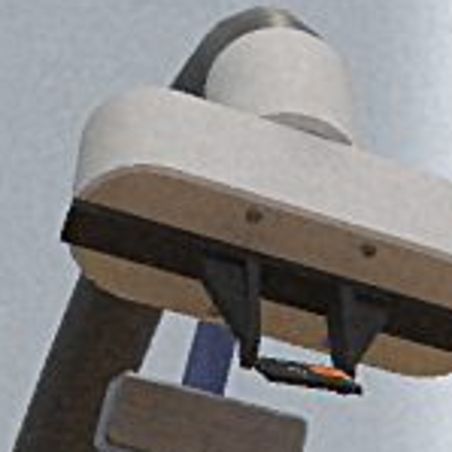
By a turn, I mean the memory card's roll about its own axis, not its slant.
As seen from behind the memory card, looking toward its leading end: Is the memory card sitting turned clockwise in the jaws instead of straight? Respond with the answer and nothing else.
Yes
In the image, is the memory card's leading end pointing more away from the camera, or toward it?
Toward
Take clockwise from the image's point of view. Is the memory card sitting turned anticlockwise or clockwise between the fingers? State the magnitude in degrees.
Anticlockwise, 6°
